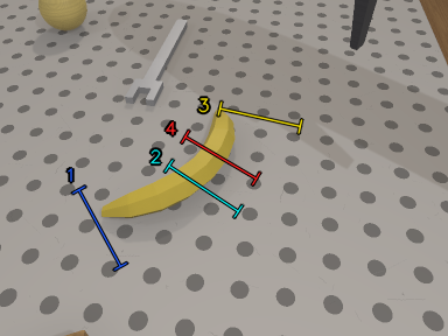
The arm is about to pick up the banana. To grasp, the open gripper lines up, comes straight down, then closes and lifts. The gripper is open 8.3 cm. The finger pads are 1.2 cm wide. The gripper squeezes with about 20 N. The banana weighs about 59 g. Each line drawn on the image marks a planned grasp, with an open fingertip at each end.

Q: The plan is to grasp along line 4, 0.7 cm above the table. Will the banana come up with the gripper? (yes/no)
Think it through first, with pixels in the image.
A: Open fingertips: (185, 136) and (256, 178)
Way in: clear.
The fingers overlap it by 1.6 cm from their tips.
Width at the pads: 3.1 cm
Once gripped, the pads press on it about 5° from head-on.
Weight: about 59 g
Center of mass: (192, 166), 2.5 cm horizontally from the middle of where it's gripped
The pads can hold that.
Answer: yes
